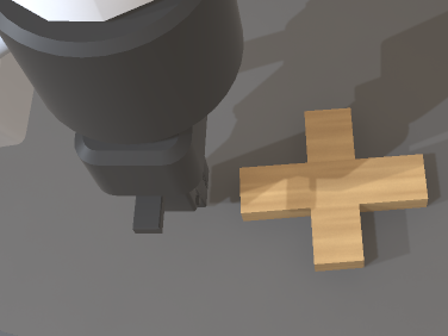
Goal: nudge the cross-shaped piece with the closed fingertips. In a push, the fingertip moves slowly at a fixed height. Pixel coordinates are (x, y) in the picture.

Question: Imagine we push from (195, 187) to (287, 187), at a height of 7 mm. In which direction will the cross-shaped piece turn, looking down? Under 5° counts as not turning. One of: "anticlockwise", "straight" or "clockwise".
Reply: straight
